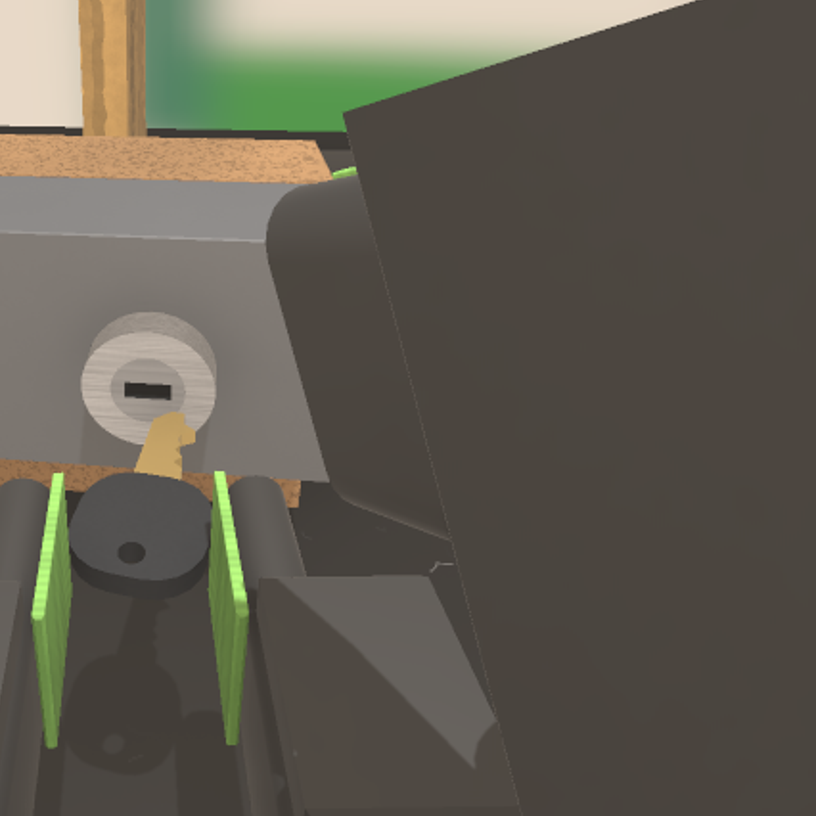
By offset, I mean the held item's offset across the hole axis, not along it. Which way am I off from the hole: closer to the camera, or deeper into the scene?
Deeper into the scene.

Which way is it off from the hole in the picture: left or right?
Right

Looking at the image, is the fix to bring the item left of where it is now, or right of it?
The fix is to bring it left.

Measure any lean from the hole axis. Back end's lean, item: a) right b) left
b
